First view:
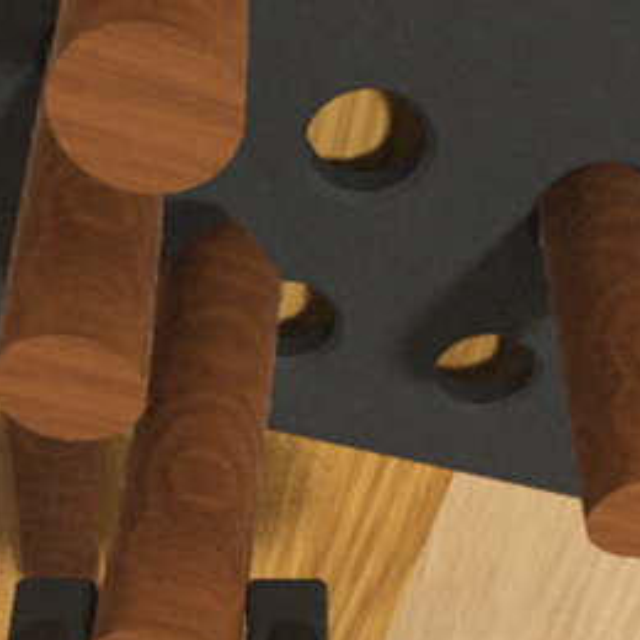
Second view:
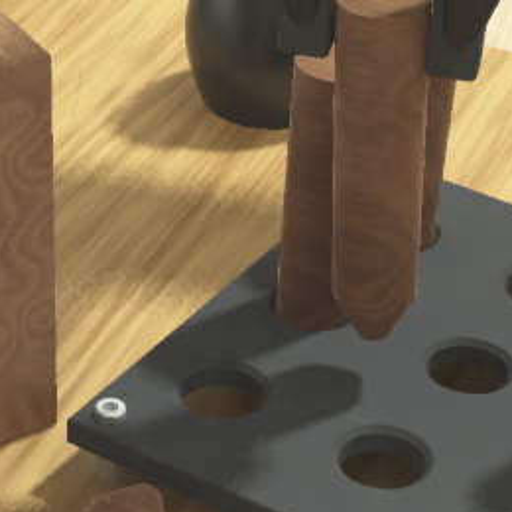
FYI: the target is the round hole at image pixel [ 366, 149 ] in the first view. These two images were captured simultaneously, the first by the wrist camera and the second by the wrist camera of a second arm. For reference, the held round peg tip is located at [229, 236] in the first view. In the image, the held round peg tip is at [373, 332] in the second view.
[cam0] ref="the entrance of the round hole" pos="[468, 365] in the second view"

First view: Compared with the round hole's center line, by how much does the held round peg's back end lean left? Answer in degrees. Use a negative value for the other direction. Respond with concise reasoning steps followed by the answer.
Leading end at [229, 236]
50 mm back along its center line: [180, 557]
If it were straight, that would be at [215, 558]
The difference has a component of 35.2 px left
At about 9.42 px/mm, that's 35.2 / 9.42 = 3.7 mm
Its back end leans asin(3.7 / 50) = 4° that way, so its leading end points right
Answer: 4
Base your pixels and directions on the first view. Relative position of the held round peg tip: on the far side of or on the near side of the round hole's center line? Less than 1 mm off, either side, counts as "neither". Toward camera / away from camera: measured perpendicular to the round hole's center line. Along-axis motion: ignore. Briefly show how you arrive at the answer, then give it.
The first view: leading end at [229, 236], round hole at [366, 149]
The second view: leading end at [373, 332], round hole at [468, 365]
Let g be the gap along the axis, d the offset away from the first view's camera, and s the offset to the right in the first view
s ≈ -17.6 mm
In the first view it looks 9.3 mm out along the axis: 0.61 g + 0.79 d + 0.07 s = 9.3
In the second view it looks 3.2 mm out along the axis: 0.82 g - 0.58 d - 0.02 s = 3.2
Solving: g = 8.3 mm, d = 6.9 mm
Answer: Far side
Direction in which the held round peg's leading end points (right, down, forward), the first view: [0.07, -0.84, 0.54]
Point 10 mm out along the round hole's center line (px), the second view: [476, 320]
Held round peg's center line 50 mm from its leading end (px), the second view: [381, 75]
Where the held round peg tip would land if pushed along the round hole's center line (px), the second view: [368, 369]
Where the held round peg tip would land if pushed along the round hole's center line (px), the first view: [230, 193]
